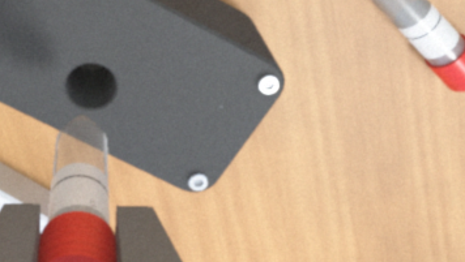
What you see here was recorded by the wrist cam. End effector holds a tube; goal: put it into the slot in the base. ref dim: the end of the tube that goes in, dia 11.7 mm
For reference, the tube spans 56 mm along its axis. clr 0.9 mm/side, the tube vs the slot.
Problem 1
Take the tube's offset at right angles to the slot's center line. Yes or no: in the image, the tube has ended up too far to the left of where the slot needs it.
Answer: Yes
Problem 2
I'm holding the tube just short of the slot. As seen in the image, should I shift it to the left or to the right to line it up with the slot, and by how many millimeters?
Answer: To the right, 2 mm
